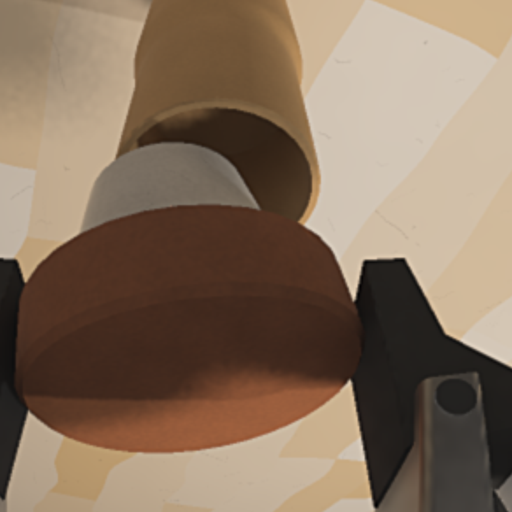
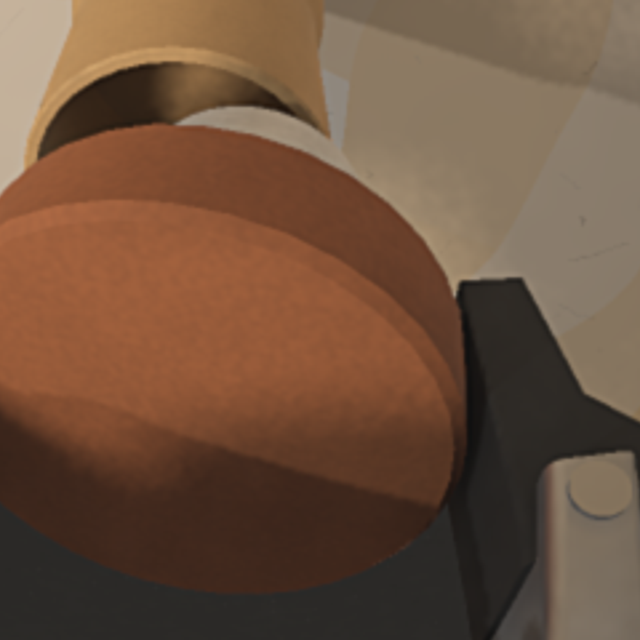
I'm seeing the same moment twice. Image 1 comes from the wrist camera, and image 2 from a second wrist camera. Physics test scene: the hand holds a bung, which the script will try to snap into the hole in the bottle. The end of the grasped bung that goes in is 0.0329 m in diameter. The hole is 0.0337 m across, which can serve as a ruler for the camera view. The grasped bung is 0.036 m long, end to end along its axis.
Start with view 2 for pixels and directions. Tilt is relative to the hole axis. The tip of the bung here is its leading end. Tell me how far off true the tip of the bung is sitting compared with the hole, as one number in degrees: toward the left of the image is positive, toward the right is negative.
-10°
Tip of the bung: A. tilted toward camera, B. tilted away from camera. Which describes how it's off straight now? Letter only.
B
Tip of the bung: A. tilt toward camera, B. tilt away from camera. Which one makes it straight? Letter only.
A
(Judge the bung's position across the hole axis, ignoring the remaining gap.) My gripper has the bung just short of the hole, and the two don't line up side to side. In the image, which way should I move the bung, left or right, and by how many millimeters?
Left, 8.3 mm
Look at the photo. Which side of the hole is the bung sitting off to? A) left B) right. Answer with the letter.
B
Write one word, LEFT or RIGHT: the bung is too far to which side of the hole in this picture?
RIGHT
